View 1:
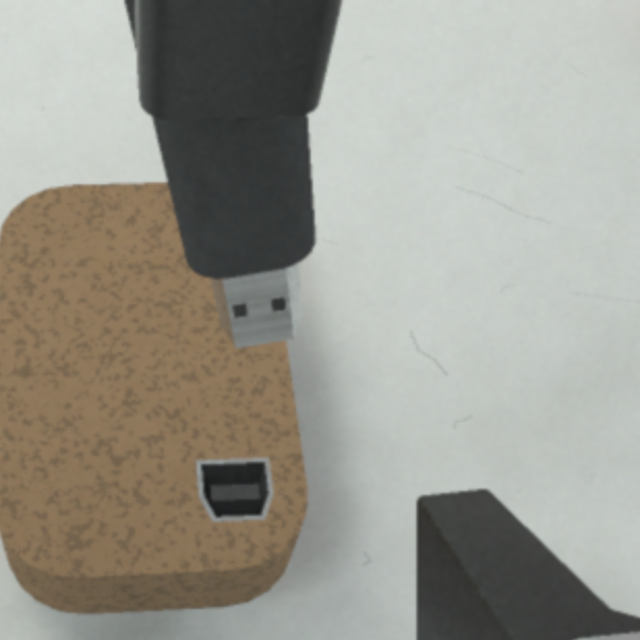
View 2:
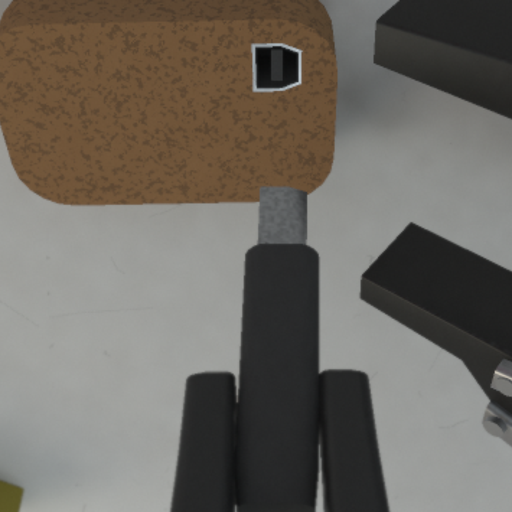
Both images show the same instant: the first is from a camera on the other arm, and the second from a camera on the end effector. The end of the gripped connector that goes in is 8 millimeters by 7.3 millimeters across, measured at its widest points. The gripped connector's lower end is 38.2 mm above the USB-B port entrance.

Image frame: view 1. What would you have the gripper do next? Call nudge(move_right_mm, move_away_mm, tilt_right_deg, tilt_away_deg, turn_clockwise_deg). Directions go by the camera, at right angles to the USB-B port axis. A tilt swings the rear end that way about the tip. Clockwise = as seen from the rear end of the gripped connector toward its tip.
nudge(0.7, 0.8, 12, 1, 0)
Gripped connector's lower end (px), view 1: [260, 315]
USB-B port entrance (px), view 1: [235, 489]
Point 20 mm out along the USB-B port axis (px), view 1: [250, 409]
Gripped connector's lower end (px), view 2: [283, 202]
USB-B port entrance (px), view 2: [277, 67]
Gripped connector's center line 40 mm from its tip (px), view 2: [278, 433]
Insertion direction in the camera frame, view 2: [-0.01, -0.75, 0.66]
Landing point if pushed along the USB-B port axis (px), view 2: [280, 72]
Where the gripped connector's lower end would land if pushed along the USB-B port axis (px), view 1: [229, 493]
